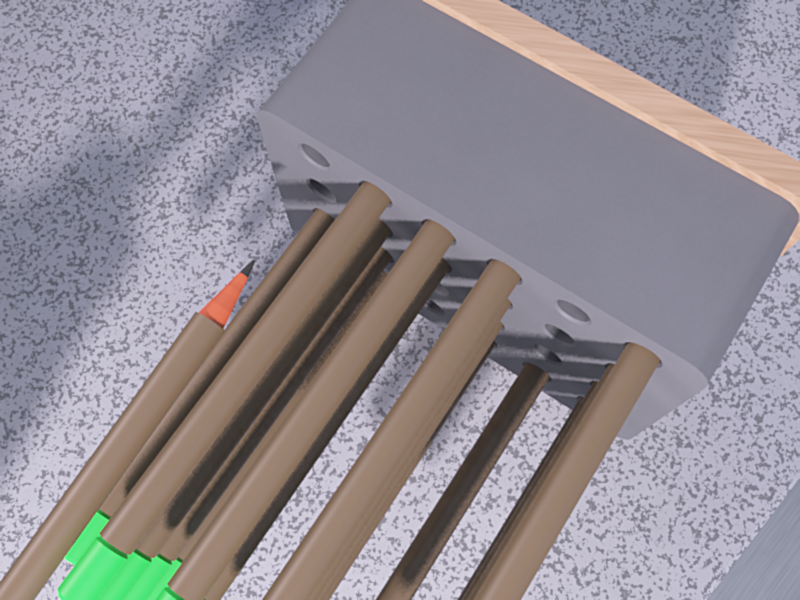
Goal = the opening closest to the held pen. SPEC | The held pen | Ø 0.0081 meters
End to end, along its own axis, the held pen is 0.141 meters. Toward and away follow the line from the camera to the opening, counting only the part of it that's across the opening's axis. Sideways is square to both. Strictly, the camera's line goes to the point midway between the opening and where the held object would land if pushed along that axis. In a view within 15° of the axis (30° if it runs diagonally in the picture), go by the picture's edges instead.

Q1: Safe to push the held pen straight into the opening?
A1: Not yet. Tilt the held pen's rear end 2° left, pivoting on its leading end. Move the held pen 3.8 mm left and 1.7 mm farther from the camera. Then guide it straight in.
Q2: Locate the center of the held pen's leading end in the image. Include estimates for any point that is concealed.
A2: [254, 260]
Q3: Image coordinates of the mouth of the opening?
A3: [314, 157]
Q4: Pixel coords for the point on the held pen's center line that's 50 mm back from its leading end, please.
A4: [123, 442]
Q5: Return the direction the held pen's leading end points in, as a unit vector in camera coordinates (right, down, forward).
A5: [0.53, -0.81, 0.23]
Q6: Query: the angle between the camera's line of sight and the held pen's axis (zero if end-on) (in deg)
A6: 80°
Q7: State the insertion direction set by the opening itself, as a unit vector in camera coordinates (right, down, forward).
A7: [0.55, -0.79, 0.27]
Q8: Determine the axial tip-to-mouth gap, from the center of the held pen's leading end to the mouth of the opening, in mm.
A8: 29.8 mm
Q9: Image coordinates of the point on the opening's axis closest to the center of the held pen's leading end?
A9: [240, 251]
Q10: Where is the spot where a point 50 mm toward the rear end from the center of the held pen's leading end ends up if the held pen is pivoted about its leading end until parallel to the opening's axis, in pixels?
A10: [116, 438]
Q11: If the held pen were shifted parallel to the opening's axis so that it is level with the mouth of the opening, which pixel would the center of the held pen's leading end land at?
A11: [327, 165]
